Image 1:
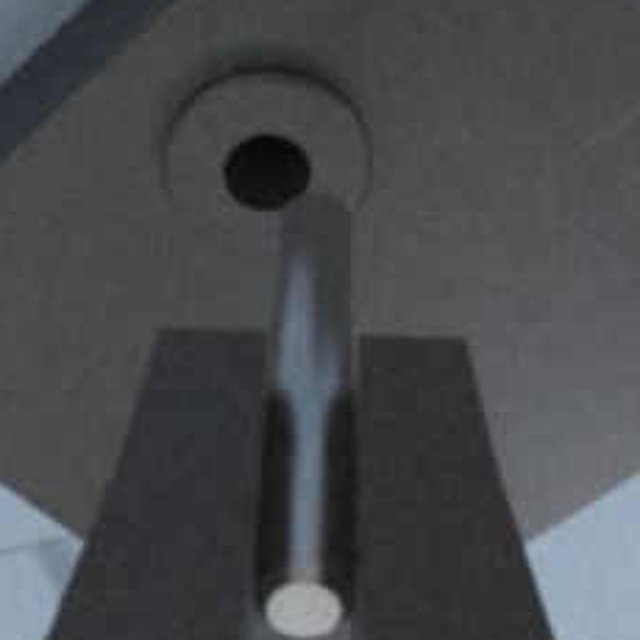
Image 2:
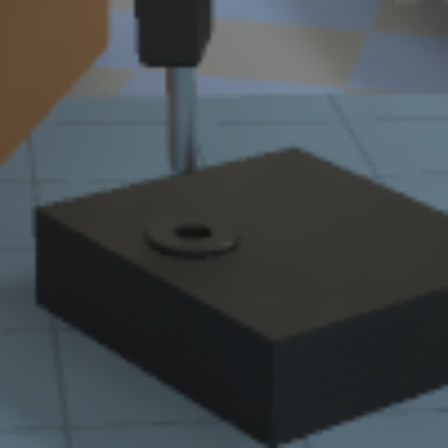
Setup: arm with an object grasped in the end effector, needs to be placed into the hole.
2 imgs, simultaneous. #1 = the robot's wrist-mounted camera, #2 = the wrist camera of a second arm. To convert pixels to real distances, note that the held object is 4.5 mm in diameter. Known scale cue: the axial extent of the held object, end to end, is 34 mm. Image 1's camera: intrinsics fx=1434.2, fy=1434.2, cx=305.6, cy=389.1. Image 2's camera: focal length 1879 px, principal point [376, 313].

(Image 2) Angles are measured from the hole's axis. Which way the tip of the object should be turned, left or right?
It should be turned to the left.
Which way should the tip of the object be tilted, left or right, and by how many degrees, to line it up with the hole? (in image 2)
Left, 2 degrees
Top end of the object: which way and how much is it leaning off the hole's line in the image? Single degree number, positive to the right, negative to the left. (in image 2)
-2°
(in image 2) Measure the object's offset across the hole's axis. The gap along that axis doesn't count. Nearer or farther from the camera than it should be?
farther
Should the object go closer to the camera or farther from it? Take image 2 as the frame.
Closer
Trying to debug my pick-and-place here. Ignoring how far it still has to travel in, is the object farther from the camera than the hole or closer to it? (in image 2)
Farther
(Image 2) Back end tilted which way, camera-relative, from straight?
Toward the camera.
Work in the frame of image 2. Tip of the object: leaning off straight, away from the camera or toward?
Away
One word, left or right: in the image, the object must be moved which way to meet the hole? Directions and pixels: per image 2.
right
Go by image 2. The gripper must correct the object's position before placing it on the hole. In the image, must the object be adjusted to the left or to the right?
To the right
